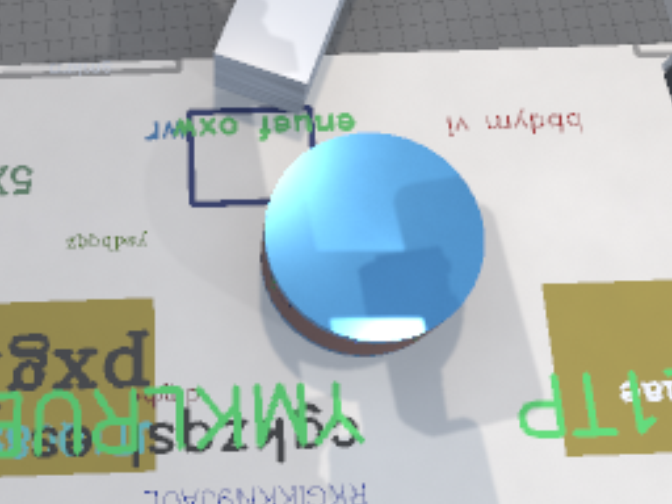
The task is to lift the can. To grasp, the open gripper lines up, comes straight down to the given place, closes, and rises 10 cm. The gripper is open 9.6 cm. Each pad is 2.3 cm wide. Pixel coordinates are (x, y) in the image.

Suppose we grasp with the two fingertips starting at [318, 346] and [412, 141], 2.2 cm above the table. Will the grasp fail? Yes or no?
No
